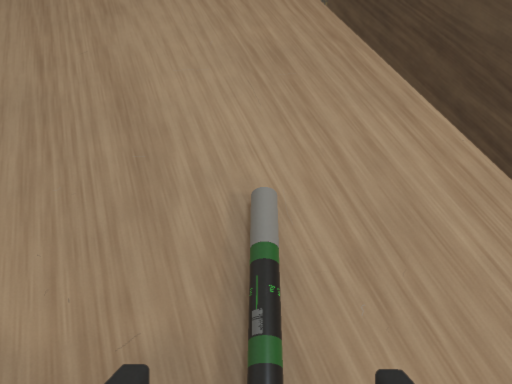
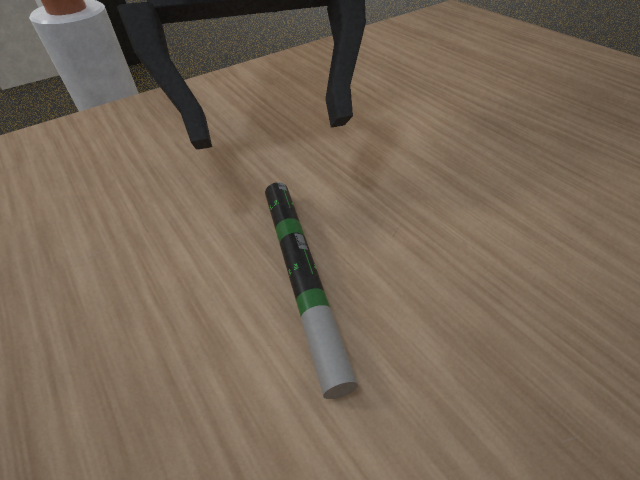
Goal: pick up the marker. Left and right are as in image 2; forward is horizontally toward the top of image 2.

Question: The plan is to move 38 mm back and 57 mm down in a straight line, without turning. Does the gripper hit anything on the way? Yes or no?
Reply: Yes
